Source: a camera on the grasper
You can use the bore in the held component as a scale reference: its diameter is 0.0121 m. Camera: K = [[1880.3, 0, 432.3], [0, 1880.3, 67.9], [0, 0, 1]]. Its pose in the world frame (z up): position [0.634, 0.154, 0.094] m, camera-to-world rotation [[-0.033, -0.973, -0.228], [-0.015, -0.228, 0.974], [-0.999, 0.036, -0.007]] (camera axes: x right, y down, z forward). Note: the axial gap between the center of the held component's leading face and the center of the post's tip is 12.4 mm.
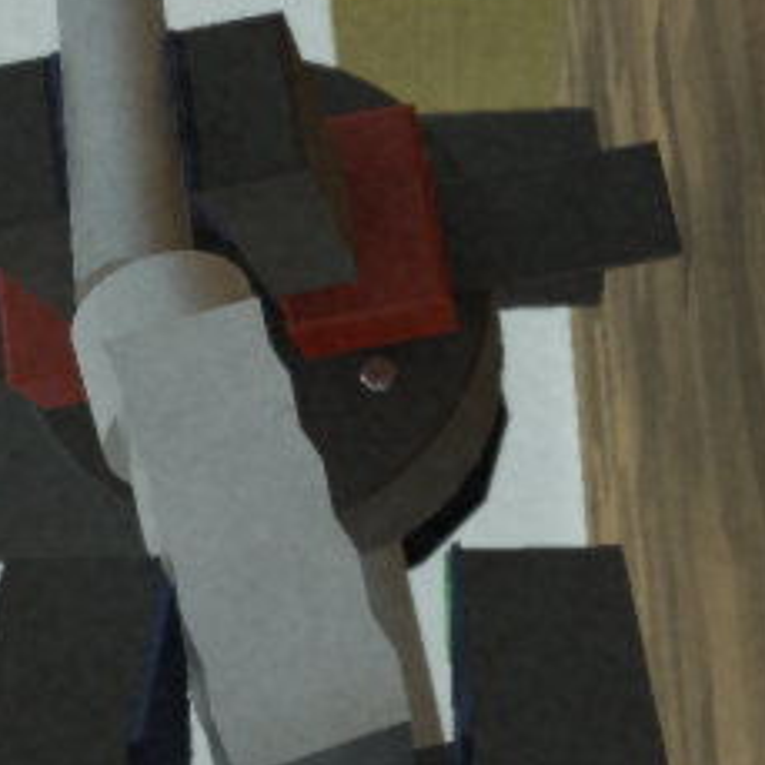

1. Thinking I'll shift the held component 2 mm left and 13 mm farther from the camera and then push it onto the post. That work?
No. Tilt the held component's back end 9 deg left and 4 deg farther from the camera, pivoting on its leading end. Then make that move, and push it straight on.
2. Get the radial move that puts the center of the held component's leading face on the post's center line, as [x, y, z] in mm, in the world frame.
[-10.7, 6.3, 2.8]
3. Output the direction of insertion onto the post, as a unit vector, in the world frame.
[0.53, 0.83, 0.15]
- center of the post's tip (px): (137, 294)
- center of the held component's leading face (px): (162, 314)
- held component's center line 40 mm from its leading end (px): (295, 714)
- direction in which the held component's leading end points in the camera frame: [-0.34, -0.63, 0.70]
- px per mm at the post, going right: 10.6
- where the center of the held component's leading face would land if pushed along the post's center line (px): (150, 207)
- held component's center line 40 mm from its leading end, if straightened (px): (207, 753)
